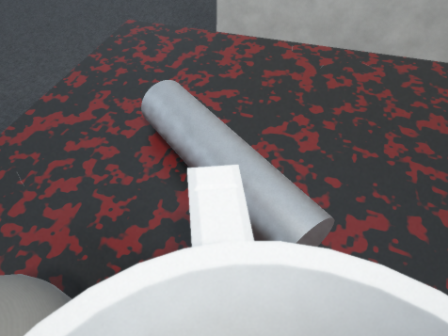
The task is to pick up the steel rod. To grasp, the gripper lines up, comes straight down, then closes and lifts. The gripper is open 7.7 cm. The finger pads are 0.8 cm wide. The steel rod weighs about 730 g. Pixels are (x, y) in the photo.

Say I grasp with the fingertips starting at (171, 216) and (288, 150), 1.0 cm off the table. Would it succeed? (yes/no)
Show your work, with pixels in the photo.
Way in: clear.
The fingers overlap it by 2.1 cm from their tips.
Width at the pads: 3.0 cm
Once gripped, the pads press on it head-on.
Weight: about 730 g
Center of mass: (220, 158), 1.2 cm horizontally from the middle of where it's gripped
The pads can hold that.
Answer: yes
